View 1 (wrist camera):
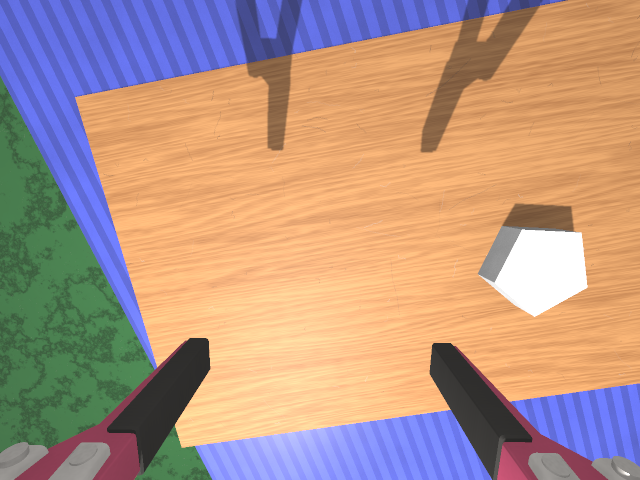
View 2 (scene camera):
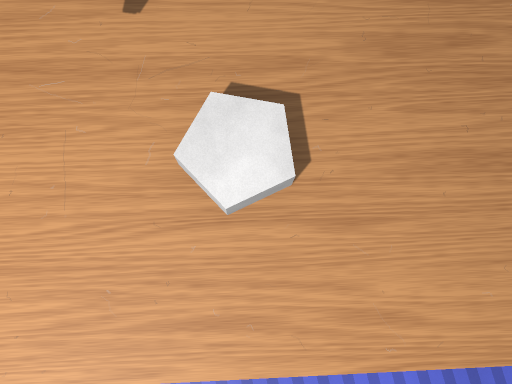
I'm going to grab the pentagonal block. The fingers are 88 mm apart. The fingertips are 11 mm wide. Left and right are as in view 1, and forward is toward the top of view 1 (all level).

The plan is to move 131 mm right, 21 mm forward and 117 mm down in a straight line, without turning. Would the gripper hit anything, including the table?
Yes
